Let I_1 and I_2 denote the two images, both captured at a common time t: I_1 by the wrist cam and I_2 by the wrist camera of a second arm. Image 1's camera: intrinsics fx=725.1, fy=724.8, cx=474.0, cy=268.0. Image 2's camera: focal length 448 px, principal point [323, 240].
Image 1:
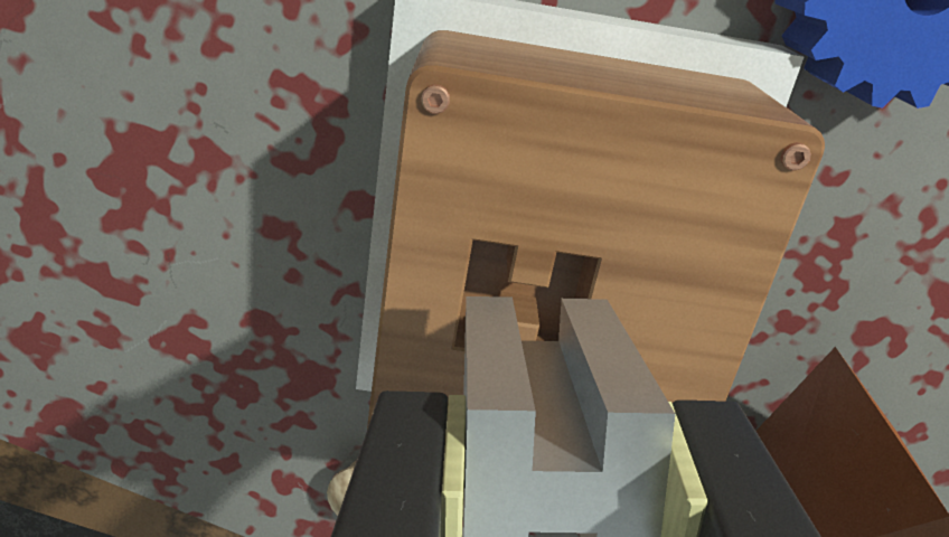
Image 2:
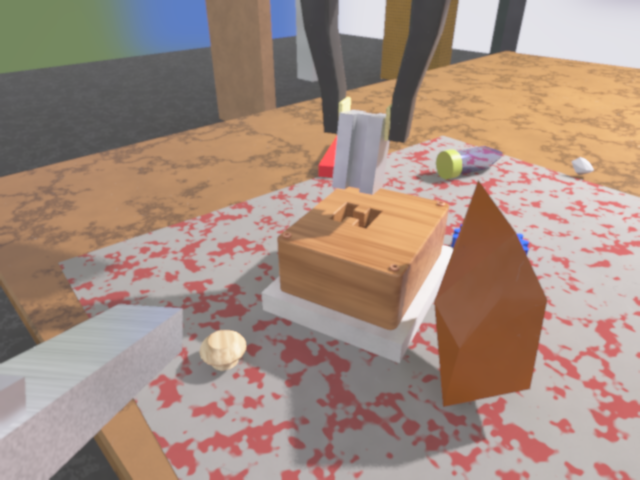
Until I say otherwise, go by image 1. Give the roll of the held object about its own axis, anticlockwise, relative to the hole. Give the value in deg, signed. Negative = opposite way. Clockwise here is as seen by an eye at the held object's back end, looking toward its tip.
7.3
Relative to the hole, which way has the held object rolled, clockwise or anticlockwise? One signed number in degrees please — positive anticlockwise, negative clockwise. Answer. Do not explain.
7.3
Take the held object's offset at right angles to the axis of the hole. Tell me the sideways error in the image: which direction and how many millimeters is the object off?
Right, 0.6 mm
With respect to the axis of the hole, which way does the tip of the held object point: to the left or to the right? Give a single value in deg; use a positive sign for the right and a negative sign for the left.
-2.8
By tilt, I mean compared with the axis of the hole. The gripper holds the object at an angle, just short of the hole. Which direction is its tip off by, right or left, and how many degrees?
Left, 2.8 degrees
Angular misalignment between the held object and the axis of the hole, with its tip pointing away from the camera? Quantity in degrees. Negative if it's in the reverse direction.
11.0
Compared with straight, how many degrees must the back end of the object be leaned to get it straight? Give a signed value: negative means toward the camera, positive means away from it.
+11.0°
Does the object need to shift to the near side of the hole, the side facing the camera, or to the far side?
near
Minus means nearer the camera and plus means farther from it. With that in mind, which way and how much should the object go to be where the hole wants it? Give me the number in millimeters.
-0.6 mm
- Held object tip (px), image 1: [533, 363]
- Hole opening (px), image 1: [524, 305]
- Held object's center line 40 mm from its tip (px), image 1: [562, 490]
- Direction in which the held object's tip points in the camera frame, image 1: [-0.01, -0.28, 0.96]
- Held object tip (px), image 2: [358, 186]
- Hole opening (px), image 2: [355, 214]
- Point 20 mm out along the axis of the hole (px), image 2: [357, 185]
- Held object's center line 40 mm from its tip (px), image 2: [366, 118]
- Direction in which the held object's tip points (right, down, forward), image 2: [-0.09, 0.92, 0.37]
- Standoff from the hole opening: 19.5 mm
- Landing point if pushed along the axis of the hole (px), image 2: [356, 215]
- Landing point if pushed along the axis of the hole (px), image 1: [527, 307]
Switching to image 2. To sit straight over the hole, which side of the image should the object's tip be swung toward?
Right
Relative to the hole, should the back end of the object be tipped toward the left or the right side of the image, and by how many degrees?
Toward the left side, 4.4 degrees
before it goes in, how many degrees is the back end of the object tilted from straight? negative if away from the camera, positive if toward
-10.5°
